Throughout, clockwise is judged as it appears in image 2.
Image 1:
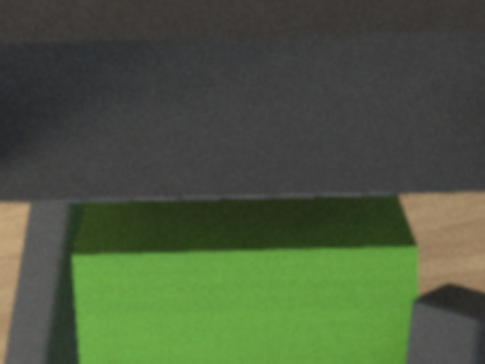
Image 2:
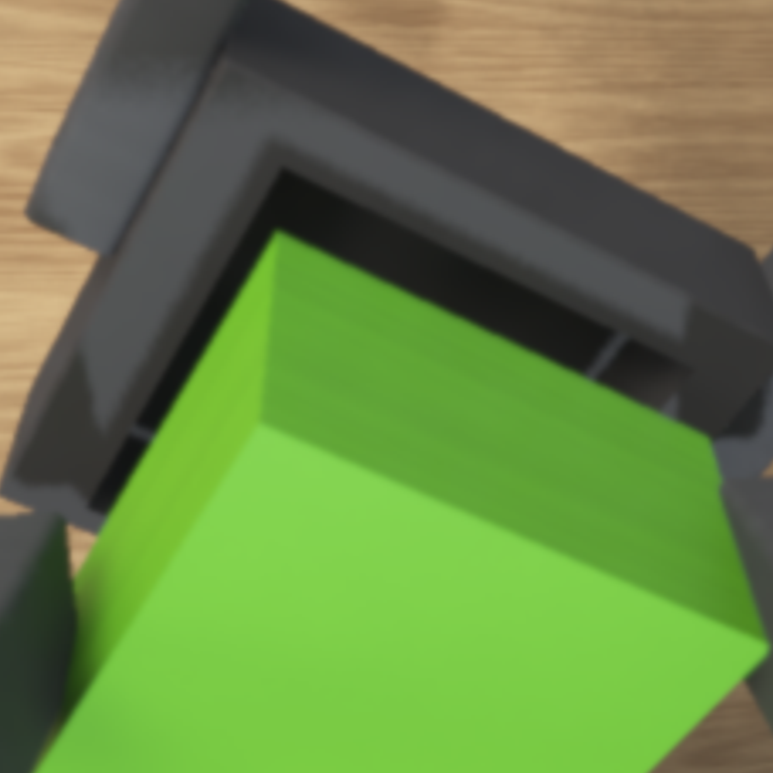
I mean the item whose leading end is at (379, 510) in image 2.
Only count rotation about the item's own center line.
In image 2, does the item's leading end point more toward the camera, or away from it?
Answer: away

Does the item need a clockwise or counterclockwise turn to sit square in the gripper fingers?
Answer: counterclockwise

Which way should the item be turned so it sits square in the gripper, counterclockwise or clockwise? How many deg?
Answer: 32 deg counterclockwise
